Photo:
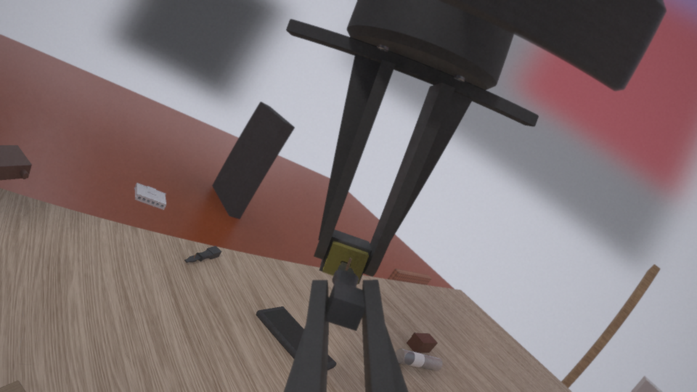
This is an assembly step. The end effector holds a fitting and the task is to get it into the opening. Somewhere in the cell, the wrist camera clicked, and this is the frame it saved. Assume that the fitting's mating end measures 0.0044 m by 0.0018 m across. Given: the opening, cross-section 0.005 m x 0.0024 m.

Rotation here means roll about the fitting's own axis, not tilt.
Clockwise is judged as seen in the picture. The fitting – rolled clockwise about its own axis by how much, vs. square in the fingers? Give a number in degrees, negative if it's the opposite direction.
20
